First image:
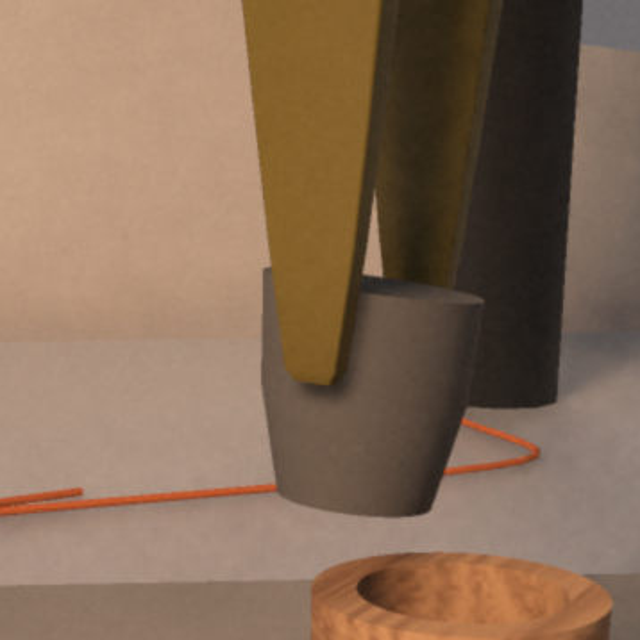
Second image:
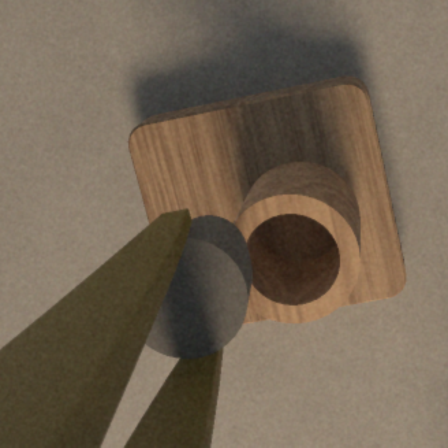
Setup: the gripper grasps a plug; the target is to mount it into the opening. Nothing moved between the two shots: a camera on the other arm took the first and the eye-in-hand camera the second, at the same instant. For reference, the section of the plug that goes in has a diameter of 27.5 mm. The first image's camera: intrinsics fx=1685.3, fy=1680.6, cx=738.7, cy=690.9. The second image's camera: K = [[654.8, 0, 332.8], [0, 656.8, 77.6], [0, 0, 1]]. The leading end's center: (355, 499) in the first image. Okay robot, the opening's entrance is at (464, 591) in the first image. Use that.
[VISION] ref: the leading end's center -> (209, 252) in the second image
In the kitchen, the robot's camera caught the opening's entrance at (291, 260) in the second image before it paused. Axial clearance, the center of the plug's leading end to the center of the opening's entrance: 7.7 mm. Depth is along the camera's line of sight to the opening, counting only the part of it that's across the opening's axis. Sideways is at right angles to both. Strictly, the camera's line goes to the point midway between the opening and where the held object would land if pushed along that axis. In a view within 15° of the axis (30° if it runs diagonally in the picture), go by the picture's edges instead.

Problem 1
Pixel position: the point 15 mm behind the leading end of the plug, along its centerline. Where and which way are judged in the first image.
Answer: (365, 392)

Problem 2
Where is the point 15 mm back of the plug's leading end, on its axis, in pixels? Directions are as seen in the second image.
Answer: (198, 273)

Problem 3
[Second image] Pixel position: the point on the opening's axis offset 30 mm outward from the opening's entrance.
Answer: (278, 314)

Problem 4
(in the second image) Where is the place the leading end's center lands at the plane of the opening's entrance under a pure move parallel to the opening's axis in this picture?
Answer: (215, 240)

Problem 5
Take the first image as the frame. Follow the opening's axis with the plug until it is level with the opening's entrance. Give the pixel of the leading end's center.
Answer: (353, 552)

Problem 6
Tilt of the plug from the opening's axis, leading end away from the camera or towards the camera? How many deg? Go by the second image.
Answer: away, 4.2 degrees

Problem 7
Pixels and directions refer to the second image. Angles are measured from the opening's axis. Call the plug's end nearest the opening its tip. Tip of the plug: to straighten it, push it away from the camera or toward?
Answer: Toward

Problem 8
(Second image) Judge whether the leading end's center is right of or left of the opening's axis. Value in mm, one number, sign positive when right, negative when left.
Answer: -22

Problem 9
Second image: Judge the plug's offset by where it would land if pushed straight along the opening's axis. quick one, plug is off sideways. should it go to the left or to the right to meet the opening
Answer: to the right

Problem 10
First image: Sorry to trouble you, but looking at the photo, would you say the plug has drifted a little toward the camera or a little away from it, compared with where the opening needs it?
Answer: away
